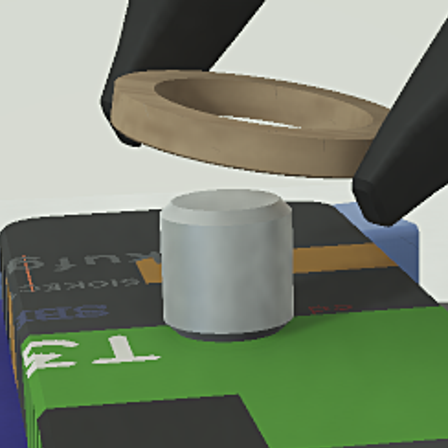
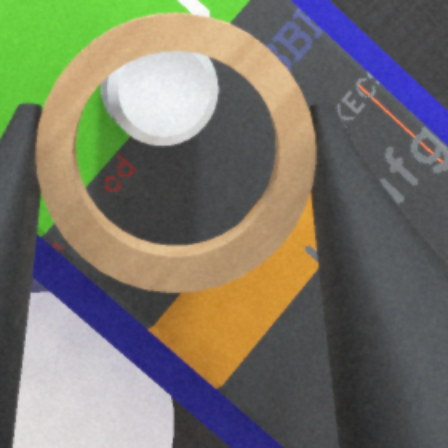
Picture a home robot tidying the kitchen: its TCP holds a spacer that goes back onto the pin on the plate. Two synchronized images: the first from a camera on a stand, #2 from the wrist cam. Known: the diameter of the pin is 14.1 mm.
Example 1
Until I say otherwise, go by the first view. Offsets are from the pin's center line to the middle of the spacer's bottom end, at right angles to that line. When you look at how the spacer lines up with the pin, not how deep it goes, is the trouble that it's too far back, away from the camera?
Yes
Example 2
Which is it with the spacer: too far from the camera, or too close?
Too far from the camera, 5.4 mm.
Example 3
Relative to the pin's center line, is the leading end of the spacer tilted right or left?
Left
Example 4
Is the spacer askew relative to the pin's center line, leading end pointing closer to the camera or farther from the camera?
Farther
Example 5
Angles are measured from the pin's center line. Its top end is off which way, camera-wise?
Toward the camera.
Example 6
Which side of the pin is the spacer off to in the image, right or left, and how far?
Right, 3.6 mm
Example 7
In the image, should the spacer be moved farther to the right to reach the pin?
No
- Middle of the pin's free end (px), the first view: [225, 199]
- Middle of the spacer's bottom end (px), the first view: [257, 140]
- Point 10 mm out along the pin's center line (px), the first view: [222, 105]
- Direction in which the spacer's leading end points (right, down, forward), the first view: [-0.13, 0.92, 0.37]
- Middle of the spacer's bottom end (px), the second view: [175, 147]
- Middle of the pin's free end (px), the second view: [164, 90]
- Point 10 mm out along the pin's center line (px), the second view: [177, 94]
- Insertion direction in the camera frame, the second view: [-0.16, 0.04, 0.99]
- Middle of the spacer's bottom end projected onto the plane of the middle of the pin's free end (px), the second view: [169, 142]
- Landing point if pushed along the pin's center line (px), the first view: [258, 188]
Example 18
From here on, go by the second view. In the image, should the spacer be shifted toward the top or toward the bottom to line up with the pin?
Toward the top
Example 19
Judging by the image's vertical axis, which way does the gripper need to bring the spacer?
Up
